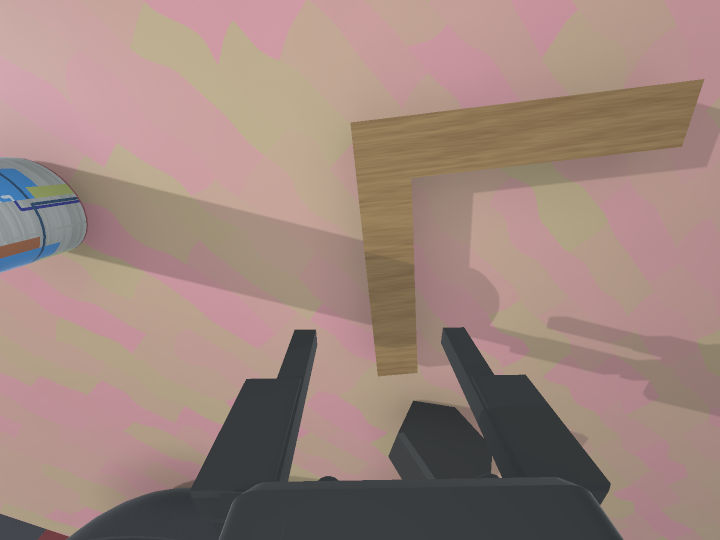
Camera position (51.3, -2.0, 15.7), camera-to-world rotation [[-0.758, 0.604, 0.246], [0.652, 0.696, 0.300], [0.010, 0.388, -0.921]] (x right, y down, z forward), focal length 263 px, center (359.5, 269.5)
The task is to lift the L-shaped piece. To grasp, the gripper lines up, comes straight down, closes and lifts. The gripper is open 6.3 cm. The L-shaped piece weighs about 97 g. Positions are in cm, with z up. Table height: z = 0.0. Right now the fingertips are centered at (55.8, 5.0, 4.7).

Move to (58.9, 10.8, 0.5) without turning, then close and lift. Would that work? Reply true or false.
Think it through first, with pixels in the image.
Open fingertips: (349, 371) and (433, 370)
Their height above the table: 0.5 cm
Way in: clear.
Between the pads: nothing. They close 0.7 cm to the side of it.
Answer: false
